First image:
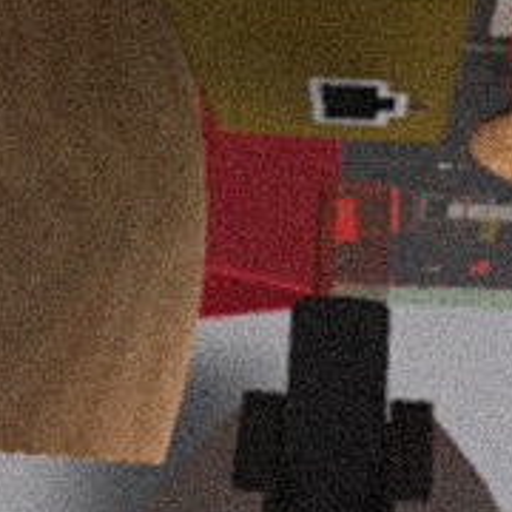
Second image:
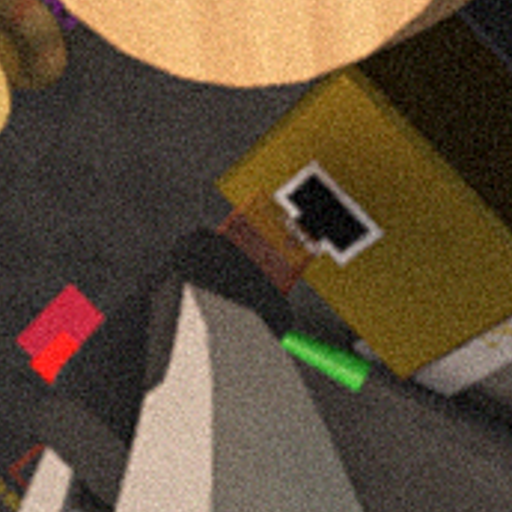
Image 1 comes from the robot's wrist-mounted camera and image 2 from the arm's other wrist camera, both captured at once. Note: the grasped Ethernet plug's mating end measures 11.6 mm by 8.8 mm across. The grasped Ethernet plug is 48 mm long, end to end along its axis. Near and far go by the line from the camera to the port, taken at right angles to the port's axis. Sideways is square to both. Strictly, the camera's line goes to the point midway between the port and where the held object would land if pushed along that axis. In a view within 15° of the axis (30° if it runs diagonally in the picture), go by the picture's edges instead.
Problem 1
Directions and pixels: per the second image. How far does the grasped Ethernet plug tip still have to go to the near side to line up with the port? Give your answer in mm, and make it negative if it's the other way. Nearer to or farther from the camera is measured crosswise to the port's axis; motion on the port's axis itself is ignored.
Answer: -0.4
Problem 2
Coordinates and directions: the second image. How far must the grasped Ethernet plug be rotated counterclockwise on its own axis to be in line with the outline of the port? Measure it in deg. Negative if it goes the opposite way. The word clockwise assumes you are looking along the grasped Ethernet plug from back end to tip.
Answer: 0
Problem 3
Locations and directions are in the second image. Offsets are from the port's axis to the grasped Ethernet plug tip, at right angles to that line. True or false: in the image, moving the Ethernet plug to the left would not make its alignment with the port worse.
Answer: False
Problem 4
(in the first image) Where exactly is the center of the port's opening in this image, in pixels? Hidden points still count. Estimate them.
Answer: (349, 102)
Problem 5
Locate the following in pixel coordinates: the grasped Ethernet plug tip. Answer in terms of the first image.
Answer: (347, 191)
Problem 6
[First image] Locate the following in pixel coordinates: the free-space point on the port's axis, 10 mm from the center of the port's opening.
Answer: (344, 182)
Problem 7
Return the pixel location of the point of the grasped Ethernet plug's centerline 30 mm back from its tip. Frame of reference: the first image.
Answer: (336, 431)
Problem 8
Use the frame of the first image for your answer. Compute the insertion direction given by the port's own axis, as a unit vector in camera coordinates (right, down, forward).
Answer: [0.06, -0.99, 0.10]
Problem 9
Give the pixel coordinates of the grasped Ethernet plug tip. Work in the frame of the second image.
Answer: (278, 227)
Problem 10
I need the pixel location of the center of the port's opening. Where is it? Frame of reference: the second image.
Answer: (327, 213)
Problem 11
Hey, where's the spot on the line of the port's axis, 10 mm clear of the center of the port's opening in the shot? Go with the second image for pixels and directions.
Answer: (300, 248)
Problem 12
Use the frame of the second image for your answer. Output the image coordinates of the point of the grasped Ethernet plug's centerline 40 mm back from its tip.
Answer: (134, 408)
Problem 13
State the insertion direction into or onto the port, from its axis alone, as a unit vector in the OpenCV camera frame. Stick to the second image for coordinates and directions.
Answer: [0.48, -0.52, 0.71]
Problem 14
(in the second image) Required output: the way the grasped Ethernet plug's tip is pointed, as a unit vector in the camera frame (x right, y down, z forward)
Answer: [0.47, -0.54, 0.70]
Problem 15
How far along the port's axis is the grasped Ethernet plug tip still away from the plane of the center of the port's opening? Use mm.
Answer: 9.9 mm
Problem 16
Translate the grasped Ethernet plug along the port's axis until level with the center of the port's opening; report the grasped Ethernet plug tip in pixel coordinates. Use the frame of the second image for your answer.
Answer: (306, 193)
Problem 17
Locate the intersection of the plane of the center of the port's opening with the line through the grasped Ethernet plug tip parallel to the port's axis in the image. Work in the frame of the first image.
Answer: (352, 115)
